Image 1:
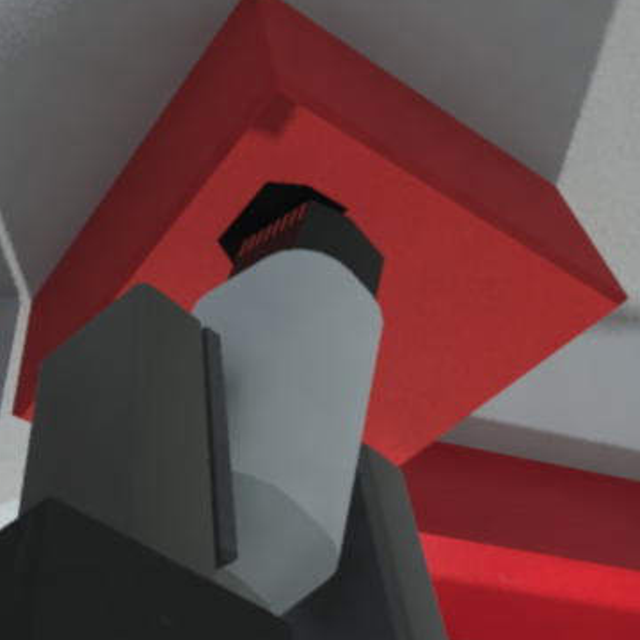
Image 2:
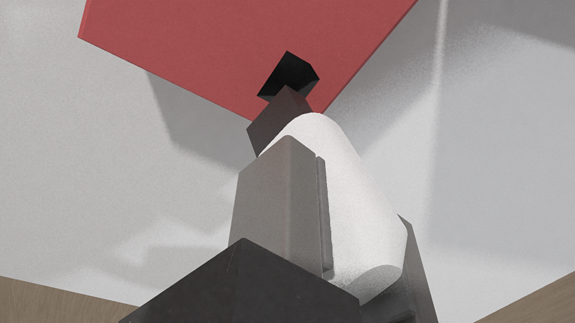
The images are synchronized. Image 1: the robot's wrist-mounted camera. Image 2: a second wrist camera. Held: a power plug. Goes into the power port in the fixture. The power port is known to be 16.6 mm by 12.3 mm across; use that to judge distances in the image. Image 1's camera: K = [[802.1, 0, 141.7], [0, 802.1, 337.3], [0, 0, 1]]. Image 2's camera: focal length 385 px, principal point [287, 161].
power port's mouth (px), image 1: [276, 231]
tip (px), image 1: [305, 252]
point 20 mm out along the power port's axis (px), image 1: [293, 327]
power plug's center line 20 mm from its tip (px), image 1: [271, 355]
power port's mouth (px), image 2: [289, 84]
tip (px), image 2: [281, 116]
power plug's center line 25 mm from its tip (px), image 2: [313, 181]
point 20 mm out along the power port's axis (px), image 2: [289, 129]
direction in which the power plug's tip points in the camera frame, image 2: [-0.30, -0.66, 0.69]
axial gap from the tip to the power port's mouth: 9.8 mm
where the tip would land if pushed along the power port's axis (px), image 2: [281, 95]
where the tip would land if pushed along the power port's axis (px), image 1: [295, 209]

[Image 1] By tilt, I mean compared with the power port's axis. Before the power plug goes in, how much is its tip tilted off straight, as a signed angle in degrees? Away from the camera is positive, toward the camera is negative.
+6°

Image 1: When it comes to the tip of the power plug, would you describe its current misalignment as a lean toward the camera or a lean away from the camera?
Away

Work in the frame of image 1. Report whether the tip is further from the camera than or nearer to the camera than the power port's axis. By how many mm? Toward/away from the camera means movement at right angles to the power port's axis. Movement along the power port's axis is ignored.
nearer, 3.0 mm

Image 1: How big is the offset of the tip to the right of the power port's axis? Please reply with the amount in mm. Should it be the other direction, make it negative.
3.2

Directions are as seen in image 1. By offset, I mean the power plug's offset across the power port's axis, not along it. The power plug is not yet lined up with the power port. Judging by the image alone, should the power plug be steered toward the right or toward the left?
Toward the left

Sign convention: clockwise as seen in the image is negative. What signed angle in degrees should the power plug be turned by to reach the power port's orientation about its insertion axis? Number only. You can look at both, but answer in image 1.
12

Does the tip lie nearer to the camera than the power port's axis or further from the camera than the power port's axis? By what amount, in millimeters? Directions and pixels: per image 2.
further, 3.8 mm

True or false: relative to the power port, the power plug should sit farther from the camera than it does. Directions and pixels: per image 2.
False
